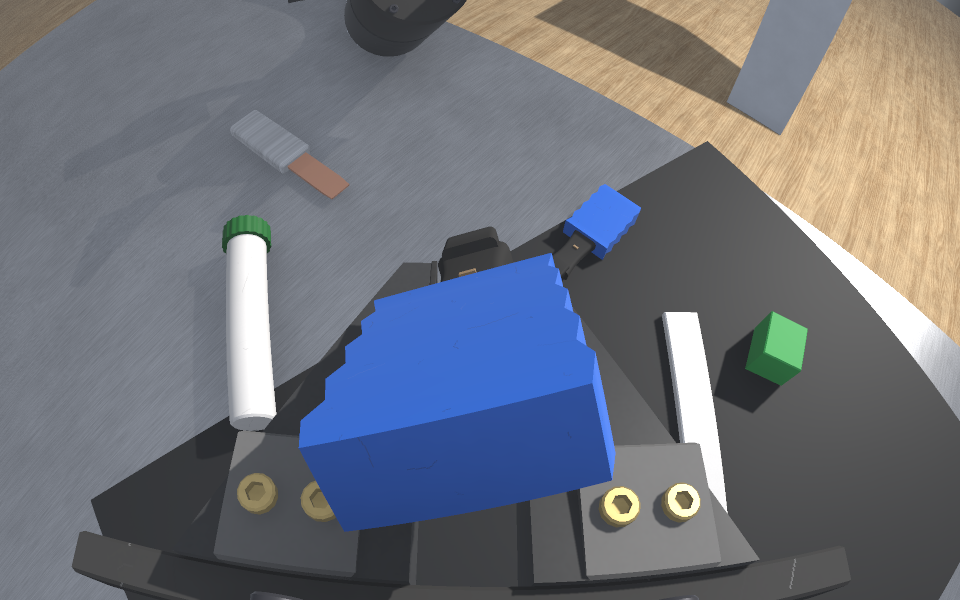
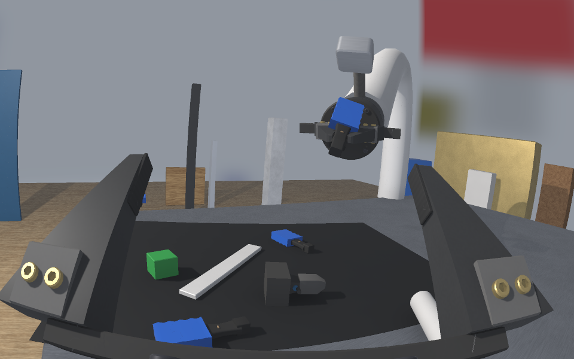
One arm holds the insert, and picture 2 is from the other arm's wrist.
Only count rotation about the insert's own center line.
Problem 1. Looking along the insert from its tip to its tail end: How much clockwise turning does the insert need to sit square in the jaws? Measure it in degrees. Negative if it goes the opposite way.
-19
